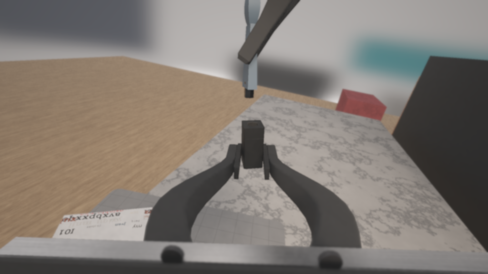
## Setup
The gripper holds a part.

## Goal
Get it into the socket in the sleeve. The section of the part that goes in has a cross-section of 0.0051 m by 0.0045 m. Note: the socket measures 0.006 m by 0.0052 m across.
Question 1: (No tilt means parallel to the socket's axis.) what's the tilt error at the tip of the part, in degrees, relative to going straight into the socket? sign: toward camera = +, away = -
+6°
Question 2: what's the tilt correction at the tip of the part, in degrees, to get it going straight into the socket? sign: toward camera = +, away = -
-6°
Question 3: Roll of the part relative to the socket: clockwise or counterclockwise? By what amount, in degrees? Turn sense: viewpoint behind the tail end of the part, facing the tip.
Unclear from this view: somewhere between 9° clockwise and 38° counterclockwise. I'd look again from closer, or from another side.
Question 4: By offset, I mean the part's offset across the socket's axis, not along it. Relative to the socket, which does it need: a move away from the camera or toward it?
toward
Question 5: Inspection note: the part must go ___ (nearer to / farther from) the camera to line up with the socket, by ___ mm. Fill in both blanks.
Nearer to, 4.2 mm
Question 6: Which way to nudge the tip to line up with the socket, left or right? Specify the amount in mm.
2.3 mm right
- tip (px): (248, 97)
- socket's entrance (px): (252, 123)
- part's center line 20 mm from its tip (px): (250, 56)
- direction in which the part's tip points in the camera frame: [-0.03, 0.94, 0.33]
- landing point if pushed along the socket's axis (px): (248, 120)
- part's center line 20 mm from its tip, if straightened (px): (249, 56)
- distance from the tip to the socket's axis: 4.8 mm
